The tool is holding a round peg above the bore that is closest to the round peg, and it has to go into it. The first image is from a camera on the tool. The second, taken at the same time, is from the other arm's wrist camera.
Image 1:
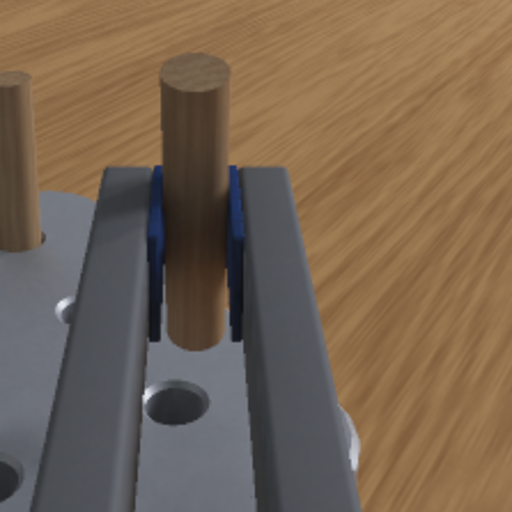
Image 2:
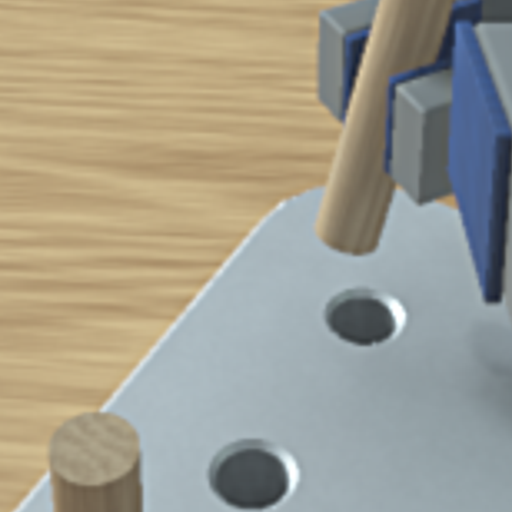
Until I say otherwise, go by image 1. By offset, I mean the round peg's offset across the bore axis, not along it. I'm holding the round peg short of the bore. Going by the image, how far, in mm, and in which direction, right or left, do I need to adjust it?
2.3 mm, left

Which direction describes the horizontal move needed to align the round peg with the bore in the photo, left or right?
Left

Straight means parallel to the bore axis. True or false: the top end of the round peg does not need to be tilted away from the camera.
False

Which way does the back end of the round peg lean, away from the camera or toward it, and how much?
Toward the camera, 14.7 degrees.

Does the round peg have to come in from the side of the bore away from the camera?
Yes

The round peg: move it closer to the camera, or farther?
Closer
